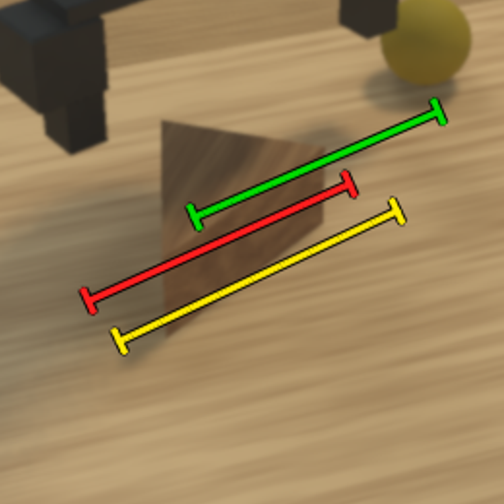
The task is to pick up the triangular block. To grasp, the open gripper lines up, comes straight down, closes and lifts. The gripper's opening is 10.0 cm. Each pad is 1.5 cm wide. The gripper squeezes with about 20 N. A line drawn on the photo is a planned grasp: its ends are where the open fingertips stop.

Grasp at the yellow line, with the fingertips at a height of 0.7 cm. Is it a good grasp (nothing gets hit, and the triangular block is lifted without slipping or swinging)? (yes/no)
yes
